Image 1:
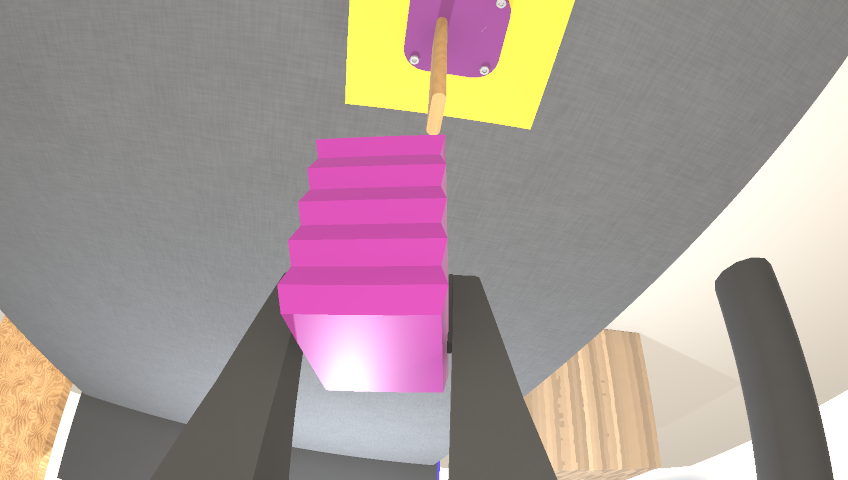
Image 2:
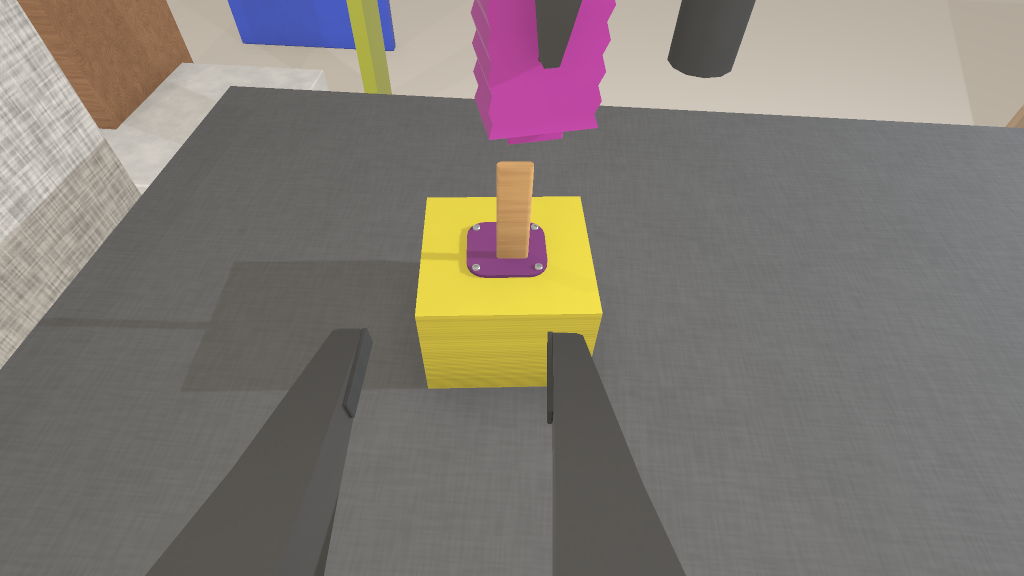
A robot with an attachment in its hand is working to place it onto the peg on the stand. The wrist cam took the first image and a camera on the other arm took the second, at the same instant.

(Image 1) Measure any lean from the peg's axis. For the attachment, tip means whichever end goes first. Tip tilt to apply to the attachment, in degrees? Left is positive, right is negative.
-2°
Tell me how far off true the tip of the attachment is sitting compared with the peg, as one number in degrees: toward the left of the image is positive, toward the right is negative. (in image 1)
2°
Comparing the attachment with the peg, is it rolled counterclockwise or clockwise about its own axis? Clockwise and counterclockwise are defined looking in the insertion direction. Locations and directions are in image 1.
counterclockwise
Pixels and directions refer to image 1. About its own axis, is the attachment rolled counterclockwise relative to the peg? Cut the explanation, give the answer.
yes
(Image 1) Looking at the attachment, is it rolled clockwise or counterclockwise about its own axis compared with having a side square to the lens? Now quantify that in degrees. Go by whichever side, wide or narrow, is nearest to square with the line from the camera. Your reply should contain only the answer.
counterclockwise, 10°
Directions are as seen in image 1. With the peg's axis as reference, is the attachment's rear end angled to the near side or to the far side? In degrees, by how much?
near side, 1°
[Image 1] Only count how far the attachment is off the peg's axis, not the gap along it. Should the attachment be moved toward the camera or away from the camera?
toward the camera
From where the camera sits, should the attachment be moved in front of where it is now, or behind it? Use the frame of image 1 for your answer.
in front
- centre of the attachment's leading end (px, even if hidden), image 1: [390, 171]
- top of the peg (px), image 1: [436, 114]
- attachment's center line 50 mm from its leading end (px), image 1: [377, 312]
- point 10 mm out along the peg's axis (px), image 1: [435, 132]
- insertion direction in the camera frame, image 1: [0.05, -0.78, 0.63]
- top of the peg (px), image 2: [515, 164]
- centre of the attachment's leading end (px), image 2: [532, 135]
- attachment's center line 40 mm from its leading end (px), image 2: [537, 40]
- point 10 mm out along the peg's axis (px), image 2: [516, 146]
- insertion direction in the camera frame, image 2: [-0.02, 0.65, 0.76]
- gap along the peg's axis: 24 mm
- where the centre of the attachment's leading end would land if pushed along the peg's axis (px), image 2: [529, 180]
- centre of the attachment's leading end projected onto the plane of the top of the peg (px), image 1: [397, 124]
